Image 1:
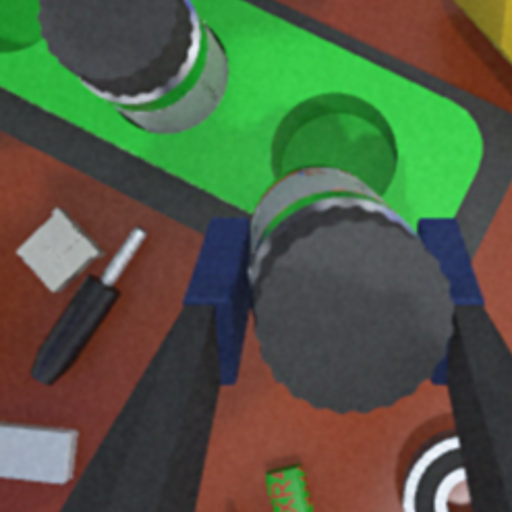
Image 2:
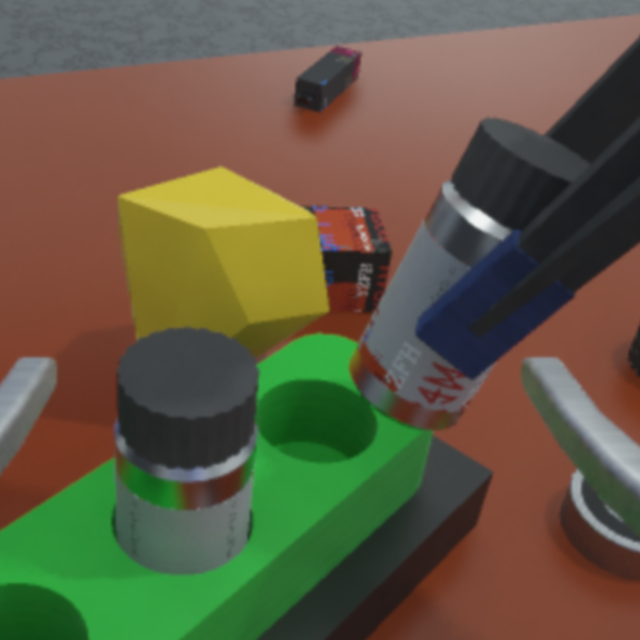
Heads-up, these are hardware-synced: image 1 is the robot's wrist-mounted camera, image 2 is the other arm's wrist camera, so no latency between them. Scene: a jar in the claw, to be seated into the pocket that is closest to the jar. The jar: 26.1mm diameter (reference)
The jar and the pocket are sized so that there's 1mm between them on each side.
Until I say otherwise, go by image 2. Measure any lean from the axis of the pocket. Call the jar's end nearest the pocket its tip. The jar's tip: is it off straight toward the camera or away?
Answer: Toward, by 8°.

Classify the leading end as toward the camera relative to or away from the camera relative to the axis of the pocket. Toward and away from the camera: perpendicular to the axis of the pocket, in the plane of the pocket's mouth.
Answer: Toward

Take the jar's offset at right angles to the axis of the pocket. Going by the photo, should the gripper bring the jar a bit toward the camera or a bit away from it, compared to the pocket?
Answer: A bit away from the camera, 3.7 mm.

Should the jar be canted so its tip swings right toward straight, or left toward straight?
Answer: Right

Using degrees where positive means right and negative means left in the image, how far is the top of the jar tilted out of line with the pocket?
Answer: 16°

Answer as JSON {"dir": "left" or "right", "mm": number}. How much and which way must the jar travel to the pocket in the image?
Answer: {"dir": "left", "mm": 17.2}

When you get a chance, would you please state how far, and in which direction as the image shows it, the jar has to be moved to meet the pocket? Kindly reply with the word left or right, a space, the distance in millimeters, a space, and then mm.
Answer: left 17.2 mm
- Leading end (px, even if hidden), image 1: [316, 229]
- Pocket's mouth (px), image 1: [333, 155]
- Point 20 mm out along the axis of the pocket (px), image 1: [328, 137]
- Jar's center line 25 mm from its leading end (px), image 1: [328, 257]
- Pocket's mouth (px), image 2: [316, 418]
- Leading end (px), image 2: [400, 395]
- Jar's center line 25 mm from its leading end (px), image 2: [455, 300]
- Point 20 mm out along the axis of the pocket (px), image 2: [326, 349]
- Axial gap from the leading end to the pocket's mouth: 14.5 mm
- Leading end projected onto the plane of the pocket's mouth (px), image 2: [389, 444]
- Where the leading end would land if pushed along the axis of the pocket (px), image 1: [321, 234]

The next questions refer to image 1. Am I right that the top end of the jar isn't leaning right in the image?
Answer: No

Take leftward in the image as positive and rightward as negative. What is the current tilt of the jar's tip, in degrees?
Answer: 9°

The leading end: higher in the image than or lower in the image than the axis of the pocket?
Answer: Lower

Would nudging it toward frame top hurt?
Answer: No
